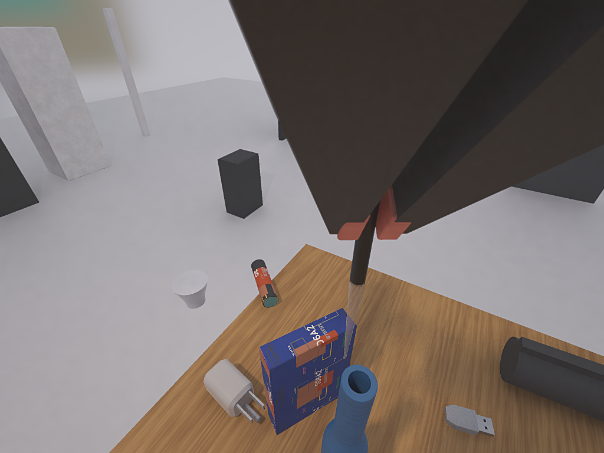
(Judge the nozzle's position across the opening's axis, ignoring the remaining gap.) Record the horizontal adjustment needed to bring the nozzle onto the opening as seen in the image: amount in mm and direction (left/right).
8 mm right

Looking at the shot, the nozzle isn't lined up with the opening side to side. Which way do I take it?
Right

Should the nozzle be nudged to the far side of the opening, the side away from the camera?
No

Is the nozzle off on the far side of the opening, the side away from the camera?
Yes
